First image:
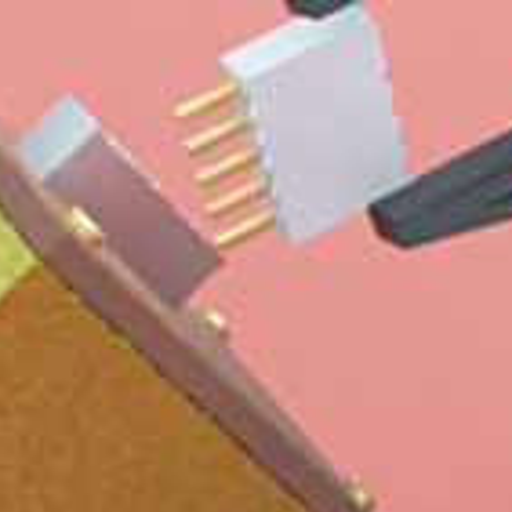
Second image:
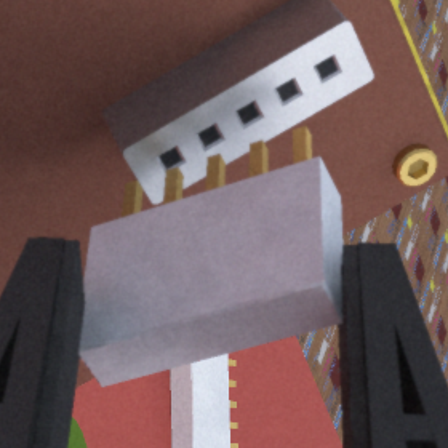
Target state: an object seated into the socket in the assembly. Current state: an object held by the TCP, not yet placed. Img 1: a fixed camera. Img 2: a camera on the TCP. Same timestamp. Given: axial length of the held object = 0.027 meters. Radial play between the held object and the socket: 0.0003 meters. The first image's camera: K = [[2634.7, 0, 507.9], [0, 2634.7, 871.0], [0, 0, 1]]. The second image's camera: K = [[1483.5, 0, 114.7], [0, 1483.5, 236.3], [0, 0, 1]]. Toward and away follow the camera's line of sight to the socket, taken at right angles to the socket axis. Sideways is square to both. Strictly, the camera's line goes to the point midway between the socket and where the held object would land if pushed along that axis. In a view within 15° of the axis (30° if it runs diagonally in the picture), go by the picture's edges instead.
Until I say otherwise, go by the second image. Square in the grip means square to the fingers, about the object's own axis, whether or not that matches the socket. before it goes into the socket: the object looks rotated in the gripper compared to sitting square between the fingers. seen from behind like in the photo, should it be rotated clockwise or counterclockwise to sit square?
clockwise

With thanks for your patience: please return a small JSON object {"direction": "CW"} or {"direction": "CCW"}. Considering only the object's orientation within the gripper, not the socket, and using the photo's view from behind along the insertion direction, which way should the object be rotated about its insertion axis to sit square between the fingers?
{"direction": "CW"}

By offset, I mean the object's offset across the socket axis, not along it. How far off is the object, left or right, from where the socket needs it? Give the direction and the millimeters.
6 mm left

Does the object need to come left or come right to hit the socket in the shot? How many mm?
Right, 6 mm

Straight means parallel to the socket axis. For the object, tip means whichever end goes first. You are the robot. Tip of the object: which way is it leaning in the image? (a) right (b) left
a

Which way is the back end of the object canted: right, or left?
It's canted left.
